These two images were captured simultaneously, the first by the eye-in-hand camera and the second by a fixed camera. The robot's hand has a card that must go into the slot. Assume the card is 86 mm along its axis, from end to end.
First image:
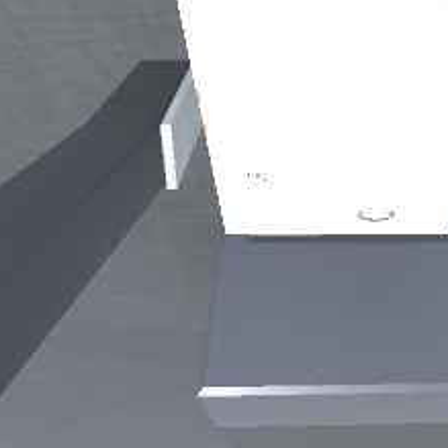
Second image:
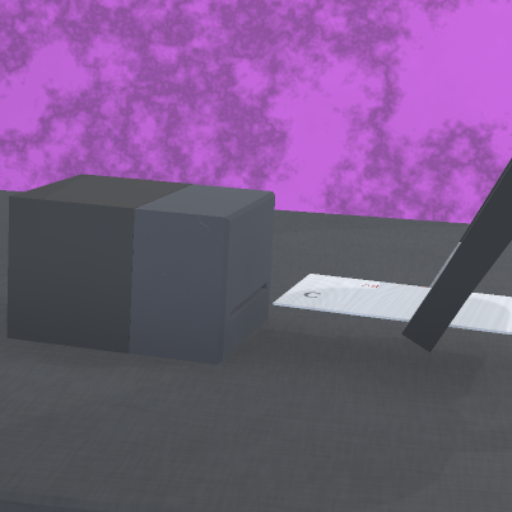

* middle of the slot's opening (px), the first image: (353, 237)
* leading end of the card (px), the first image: (339, 232)
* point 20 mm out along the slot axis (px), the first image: (353, 202)
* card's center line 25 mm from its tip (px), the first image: (343, 182)
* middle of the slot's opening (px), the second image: (249, 300)
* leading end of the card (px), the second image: (291, 288)
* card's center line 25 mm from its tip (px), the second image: (355, 296)
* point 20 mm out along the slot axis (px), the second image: (300, 305)
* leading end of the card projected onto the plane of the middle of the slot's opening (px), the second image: (252, 284)
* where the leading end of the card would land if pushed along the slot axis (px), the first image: (339, 257)
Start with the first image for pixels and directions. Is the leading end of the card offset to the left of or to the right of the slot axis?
left
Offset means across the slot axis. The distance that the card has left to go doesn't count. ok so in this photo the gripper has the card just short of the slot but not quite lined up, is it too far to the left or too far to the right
too far to the left
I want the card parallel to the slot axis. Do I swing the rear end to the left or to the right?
left
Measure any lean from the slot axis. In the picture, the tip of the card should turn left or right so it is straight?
right
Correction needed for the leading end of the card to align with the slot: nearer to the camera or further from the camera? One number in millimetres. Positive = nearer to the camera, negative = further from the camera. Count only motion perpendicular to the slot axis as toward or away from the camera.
-5.7
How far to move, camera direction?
5.7 mm away from the camera.
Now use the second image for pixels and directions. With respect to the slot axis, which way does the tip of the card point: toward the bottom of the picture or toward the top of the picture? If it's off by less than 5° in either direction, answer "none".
none
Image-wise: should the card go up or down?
Down
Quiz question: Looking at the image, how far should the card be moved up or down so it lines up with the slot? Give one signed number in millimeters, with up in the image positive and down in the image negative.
-6.3 mm
